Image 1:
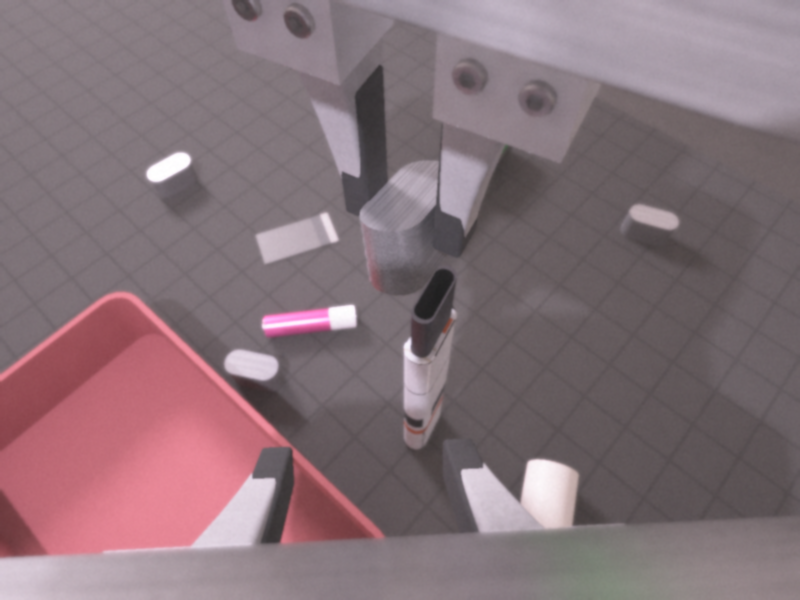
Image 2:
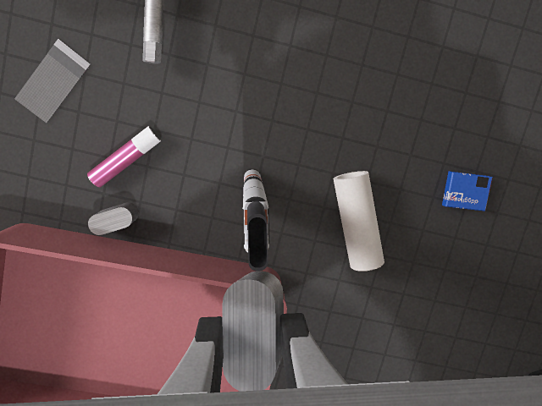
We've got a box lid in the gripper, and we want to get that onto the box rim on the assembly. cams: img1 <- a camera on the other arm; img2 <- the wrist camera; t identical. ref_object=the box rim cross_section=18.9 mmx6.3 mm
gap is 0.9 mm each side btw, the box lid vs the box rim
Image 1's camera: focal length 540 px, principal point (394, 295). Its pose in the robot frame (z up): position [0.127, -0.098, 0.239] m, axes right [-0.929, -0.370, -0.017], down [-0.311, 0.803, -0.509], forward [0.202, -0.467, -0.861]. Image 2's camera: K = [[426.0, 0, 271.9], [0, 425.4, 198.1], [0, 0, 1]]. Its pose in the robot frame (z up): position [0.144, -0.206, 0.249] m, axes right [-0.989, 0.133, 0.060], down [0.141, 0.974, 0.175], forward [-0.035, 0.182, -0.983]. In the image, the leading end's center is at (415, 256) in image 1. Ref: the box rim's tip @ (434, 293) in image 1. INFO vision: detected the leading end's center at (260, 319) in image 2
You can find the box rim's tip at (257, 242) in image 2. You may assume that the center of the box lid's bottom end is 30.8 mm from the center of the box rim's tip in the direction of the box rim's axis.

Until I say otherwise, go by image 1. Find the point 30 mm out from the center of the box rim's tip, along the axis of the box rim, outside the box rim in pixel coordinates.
(441, 221)
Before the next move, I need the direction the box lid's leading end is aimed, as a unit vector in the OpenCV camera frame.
[0.09, 0.73, 0.68]
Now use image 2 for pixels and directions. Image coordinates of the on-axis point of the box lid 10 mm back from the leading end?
(253, 329)
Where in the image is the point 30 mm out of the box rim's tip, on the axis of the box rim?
(260, 276)
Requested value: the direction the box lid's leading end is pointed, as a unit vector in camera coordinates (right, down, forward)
[0.14, 0.04, 0.99]
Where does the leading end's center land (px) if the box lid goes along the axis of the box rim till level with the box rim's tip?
(257, 276)
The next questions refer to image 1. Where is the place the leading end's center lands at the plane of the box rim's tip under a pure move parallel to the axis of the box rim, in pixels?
(413, 326)
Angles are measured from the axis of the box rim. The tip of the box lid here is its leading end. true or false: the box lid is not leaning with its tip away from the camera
true
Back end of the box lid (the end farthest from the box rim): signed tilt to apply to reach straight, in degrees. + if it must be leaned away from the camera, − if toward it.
-16°
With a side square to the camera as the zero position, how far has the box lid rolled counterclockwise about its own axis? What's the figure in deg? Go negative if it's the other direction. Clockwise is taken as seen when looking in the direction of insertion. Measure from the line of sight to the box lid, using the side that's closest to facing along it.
-30
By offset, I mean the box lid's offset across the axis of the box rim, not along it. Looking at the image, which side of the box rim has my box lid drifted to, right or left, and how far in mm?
Left, 4.8 mm
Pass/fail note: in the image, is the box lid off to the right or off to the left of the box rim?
Off to the left
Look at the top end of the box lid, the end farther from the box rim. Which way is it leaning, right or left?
Left
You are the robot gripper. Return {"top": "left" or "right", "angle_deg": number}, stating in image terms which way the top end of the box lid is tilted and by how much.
{"top": "left", "angle_deg": 5}
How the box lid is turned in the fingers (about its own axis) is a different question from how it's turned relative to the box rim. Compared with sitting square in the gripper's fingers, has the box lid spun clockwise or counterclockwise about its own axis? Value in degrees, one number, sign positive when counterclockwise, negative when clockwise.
-1
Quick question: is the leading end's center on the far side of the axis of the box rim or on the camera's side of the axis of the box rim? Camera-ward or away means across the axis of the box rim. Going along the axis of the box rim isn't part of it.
Camera's side
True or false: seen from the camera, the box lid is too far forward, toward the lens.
True
